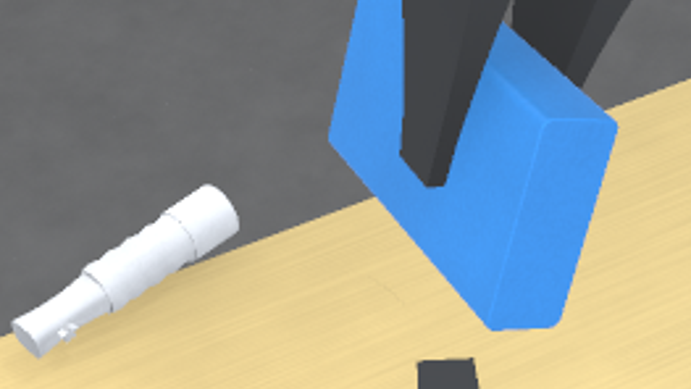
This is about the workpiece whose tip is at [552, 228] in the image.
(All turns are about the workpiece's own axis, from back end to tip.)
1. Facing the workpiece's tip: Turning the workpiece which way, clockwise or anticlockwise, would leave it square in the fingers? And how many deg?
5° anticlockwise

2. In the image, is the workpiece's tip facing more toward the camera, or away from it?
Toward
